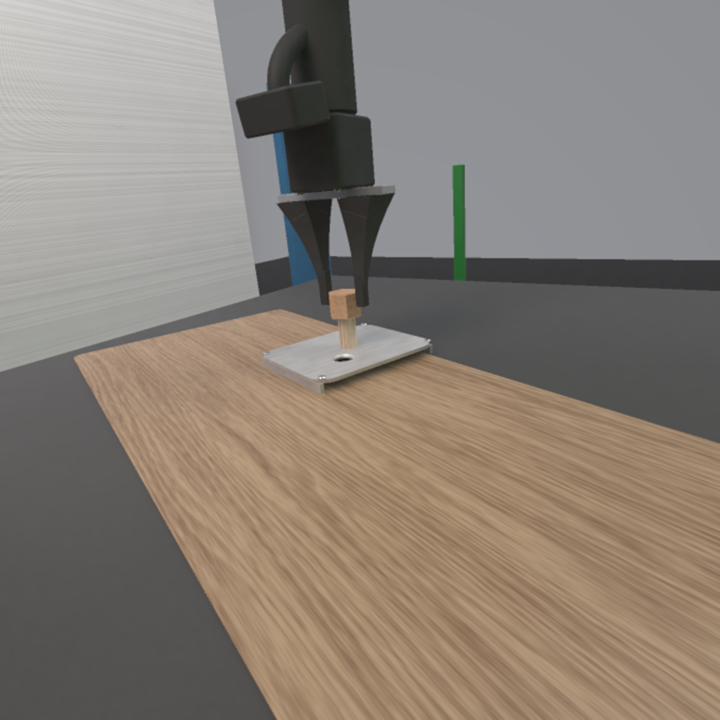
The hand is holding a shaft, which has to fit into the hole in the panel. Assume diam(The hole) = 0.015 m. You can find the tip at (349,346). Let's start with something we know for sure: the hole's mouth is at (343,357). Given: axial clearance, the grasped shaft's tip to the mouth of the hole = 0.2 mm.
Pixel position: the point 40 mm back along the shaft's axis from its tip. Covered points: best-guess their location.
(344,299)

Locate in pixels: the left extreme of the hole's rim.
(333,358)

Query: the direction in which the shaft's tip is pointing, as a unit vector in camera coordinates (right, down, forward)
[0.09, 0.94, 0.33]

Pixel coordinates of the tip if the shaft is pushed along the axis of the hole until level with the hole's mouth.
(349,346)

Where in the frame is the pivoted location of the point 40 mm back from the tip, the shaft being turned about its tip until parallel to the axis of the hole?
(344,299)

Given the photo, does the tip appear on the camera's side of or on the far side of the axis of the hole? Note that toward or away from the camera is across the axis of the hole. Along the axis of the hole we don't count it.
far side

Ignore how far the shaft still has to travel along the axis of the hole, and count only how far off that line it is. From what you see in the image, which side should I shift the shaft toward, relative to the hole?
The left

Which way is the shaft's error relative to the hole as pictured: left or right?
Right
